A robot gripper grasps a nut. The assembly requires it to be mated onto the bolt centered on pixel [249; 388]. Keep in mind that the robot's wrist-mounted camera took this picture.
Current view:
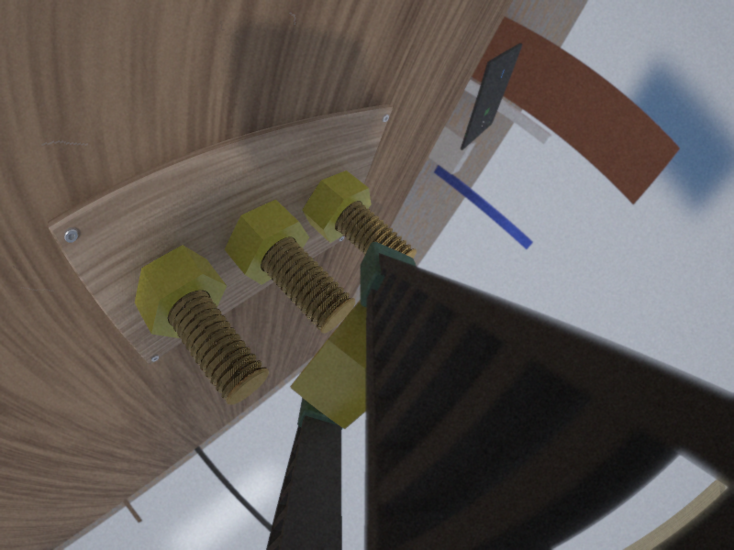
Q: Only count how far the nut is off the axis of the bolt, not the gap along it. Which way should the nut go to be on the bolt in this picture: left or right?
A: left
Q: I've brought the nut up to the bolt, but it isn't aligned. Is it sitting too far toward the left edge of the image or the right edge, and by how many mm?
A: The right edge, 30 mm
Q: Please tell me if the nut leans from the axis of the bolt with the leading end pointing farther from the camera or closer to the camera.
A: closer
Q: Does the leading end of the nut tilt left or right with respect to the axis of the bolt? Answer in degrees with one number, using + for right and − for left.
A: -8
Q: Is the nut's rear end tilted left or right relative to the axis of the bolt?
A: right
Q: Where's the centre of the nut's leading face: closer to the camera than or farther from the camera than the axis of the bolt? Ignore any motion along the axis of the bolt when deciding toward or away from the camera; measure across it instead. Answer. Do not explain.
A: closer
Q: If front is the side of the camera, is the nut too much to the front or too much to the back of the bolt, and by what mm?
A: Too much to the front, 28 mm.
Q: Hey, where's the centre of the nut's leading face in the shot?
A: [332, 334]
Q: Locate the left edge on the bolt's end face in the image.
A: [231, 404]
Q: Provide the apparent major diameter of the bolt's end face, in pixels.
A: 50
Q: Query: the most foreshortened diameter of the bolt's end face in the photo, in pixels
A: 12
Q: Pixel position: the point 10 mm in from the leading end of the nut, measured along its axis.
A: [361, 358]
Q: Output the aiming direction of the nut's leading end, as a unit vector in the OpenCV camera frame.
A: [-0.78, -0.62, 0.05]
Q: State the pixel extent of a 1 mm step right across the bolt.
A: 2.7
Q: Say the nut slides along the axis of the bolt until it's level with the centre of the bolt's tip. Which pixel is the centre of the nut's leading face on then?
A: [305, 307]
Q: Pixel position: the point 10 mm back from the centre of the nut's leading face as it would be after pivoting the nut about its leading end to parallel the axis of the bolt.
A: [358, 361]
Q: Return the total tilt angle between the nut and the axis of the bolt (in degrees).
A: 12
